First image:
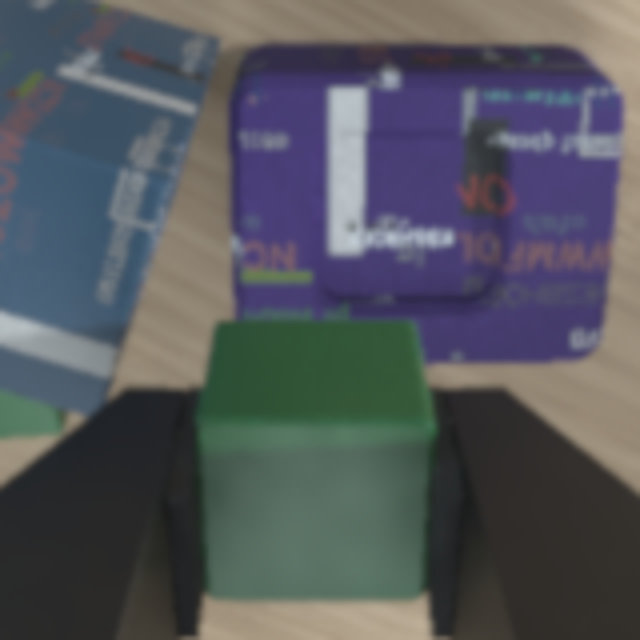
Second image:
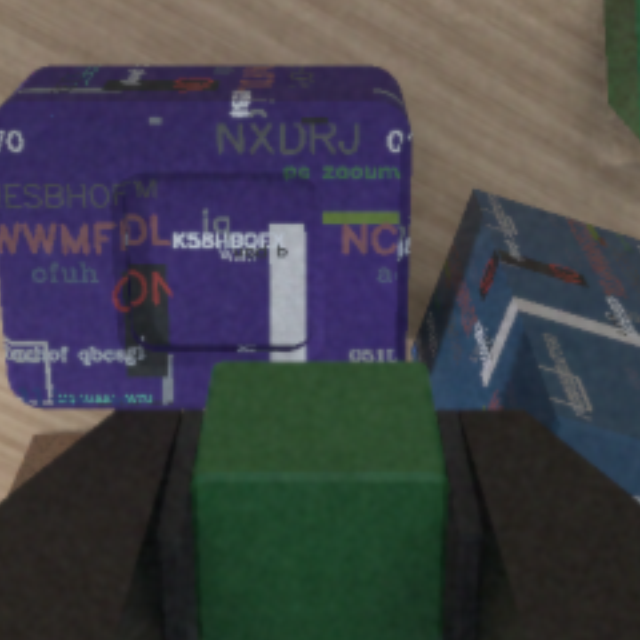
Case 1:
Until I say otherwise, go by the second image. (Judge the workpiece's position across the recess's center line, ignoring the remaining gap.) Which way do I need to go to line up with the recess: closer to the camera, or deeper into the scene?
Deeper into the scene.
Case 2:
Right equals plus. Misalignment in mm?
14.4 mm
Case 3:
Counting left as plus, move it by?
14.4 mm
